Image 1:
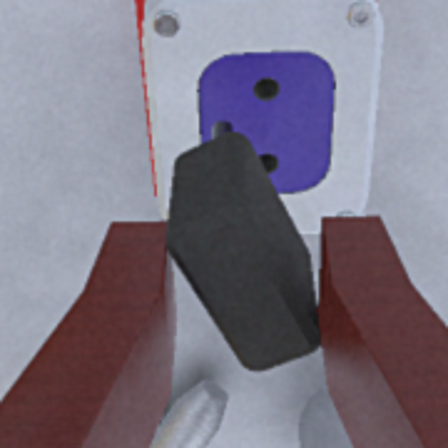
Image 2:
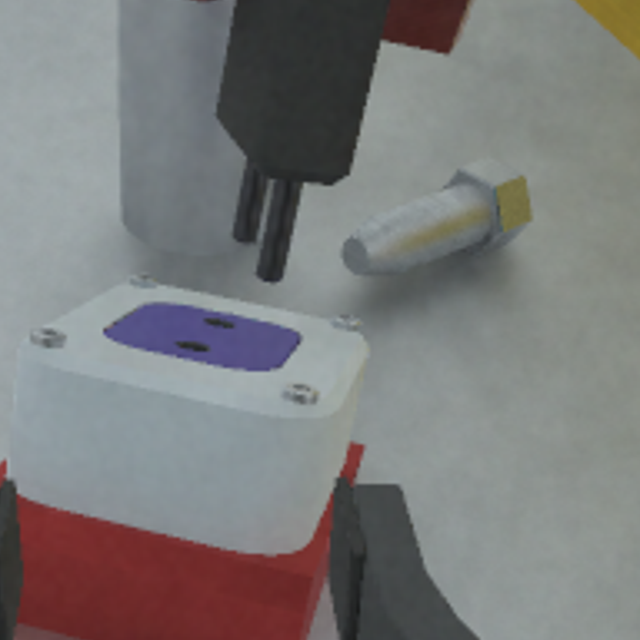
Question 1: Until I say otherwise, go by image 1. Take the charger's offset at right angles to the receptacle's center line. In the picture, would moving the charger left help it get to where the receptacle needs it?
No
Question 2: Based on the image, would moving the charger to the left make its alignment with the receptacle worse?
Yes
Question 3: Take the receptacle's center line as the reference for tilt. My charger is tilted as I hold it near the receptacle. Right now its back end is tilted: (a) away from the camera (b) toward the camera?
b
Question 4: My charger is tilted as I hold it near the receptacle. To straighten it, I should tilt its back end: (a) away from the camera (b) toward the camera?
a
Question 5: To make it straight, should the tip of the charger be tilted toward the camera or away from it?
The tip should be tilted 6° toward the camera.
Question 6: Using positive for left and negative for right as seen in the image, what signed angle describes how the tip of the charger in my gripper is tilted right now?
-2°
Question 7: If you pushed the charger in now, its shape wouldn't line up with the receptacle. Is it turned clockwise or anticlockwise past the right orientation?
It's turned anticlockwise past it.
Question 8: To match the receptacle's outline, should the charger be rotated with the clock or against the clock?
with
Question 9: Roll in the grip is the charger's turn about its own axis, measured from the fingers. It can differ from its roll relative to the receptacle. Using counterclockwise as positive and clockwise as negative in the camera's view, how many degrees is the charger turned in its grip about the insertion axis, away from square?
+25°
